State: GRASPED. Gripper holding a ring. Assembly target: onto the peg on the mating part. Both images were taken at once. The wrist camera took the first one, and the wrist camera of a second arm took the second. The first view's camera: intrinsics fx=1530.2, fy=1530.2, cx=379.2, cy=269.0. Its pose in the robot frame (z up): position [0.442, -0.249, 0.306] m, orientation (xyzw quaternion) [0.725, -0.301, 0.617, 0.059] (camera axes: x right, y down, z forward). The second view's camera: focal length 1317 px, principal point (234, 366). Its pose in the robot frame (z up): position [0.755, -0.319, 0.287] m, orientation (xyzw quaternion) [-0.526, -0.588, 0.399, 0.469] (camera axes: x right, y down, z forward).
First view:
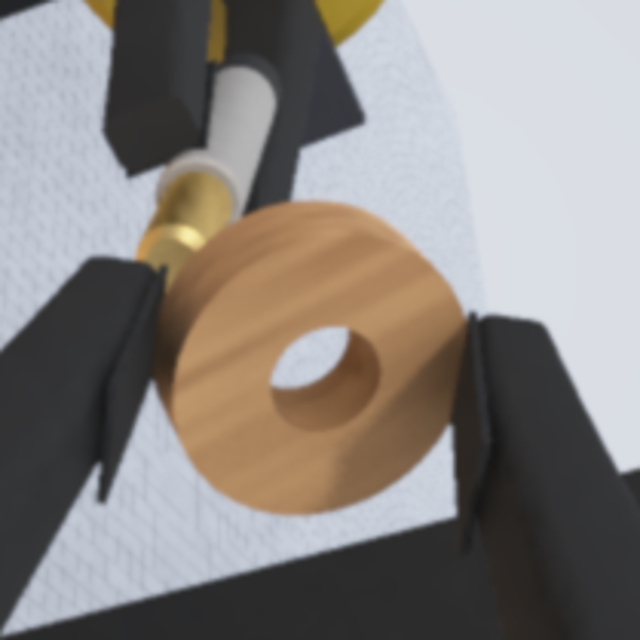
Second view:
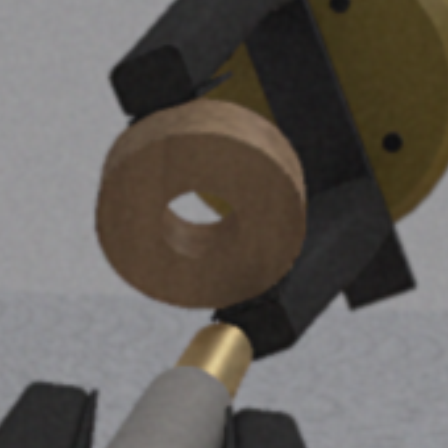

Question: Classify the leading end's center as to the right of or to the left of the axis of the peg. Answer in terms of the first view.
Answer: Right
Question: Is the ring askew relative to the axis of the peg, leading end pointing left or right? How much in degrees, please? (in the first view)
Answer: Left, 22°
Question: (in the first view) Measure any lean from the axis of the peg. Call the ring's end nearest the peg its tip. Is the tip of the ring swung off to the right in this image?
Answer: No.
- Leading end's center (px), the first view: (296, 338)
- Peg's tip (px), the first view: (172, 264)
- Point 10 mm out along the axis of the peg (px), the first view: (158, 298)
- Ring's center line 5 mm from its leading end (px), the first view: (311, 360)
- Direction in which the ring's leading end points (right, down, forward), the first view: [-0.35, -0.39, 0.85]
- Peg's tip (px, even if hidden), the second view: (221, 350)
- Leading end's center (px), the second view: (200, 226)
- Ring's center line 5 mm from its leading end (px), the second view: (201, 207)
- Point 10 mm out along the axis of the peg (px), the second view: (234, 329)
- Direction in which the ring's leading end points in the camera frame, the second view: [-0.01, 0.63, -0.78]
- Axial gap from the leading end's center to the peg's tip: 14.6 mm
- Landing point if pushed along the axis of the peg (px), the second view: (178, 250)
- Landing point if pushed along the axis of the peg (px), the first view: (305, 285)
